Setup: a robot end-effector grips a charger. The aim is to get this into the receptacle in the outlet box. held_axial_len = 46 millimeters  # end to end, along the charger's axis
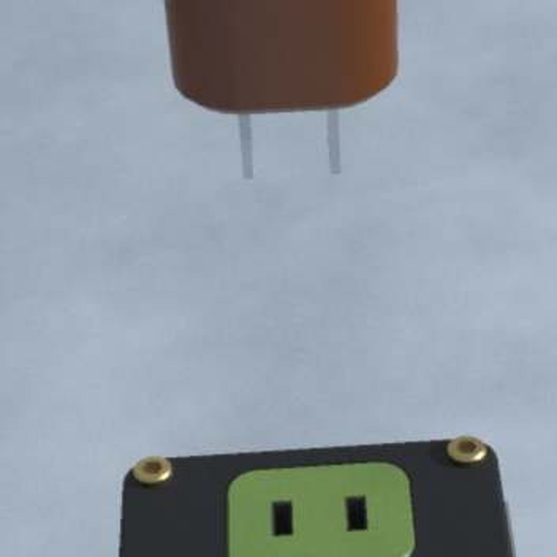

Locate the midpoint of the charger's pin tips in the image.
(291, 165)
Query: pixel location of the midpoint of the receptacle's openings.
(319, 515)
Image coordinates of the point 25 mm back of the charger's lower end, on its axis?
(282, 16)
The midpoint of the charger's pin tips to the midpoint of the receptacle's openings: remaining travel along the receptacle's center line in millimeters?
72.4 mm
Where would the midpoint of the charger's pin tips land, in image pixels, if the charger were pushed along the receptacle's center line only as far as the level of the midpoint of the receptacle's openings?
(318, 515)
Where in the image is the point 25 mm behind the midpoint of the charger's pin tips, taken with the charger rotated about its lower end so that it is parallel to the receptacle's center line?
(280, 16)
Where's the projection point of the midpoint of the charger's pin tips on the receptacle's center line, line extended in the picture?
(292, 165)
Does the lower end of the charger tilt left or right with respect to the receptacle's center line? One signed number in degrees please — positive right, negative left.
-1
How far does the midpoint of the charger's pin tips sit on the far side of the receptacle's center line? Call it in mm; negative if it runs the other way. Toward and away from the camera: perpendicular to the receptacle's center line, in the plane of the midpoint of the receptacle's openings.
0.1
